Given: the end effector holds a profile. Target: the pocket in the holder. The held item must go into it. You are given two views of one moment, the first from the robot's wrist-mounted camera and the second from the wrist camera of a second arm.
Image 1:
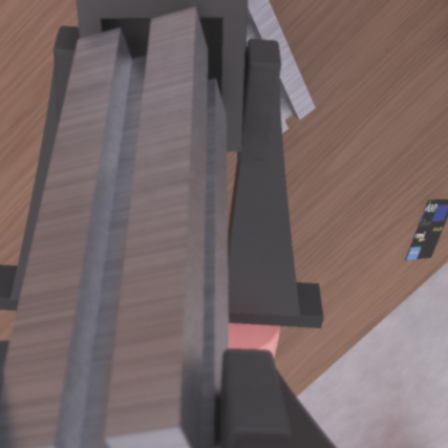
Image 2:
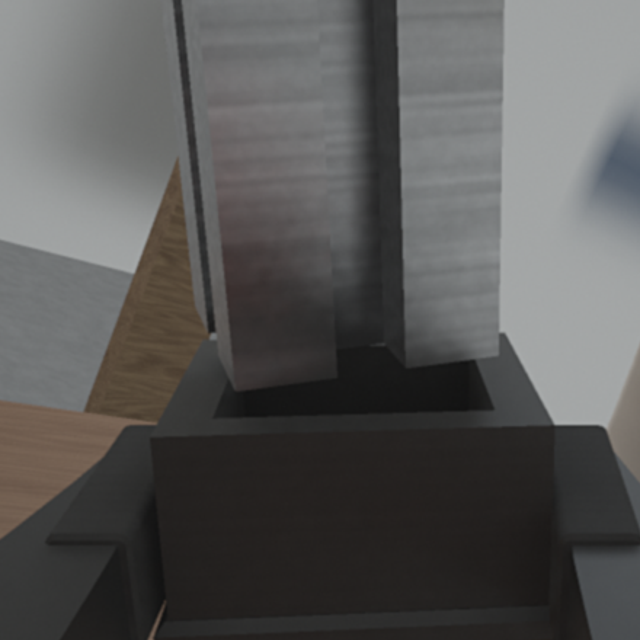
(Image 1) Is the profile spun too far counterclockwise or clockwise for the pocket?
Counterclockwise

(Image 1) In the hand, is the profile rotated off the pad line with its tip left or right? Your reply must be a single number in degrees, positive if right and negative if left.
0

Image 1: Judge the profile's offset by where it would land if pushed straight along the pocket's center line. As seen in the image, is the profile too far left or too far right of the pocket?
Too far left

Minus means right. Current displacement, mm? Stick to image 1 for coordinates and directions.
2.2 mm

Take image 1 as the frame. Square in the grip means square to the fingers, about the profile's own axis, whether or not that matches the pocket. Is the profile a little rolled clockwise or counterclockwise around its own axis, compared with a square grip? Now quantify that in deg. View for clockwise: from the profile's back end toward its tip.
counterclockwise, 18 degrees

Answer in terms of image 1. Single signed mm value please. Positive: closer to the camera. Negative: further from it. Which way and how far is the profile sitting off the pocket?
1.8

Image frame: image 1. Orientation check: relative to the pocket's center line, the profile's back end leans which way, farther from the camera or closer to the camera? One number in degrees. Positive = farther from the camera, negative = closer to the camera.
+7

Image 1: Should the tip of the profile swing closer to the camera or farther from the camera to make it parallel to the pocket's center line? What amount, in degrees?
farther, 7 degrees
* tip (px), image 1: (154, 78)
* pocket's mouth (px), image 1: (163, 78)
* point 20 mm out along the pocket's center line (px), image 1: (160, 112)
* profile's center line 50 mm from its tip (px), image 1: (143, 202)
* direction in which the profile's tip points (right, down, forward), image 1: [0.03, -0.77, 0.64]
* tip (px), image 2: (337, 329)
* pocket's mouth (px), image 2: (355, 376)
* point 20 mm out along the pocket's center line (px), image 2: (349, 208)
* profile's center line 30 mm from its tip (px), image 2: (324, 69)
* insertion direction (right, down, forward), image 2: [0.01, 0.94, 0.34]
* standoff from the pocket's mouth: 5.4 mm
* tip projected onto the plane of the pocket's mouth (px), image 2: (339, 372)
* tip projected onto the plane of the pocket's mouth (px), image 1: (155, 70)

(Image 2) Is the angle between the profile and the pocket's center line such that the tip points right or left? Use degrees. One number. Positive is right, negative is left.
+1
